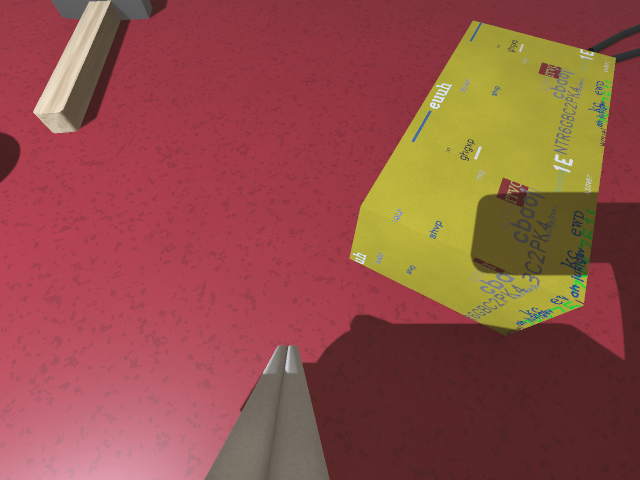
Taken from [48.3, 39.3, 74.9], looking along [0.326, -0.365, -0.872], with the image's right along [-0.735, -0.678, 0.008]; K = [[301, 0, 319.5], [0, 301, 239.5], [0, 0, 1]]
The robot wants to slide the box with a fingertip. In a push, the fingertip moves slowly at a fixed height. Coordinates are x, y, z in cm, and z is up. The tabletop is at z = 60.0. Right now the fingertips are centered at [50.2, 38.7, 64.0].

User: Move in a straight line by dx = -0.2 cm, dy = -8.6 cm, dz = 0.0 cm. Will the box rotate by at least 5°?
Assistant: No
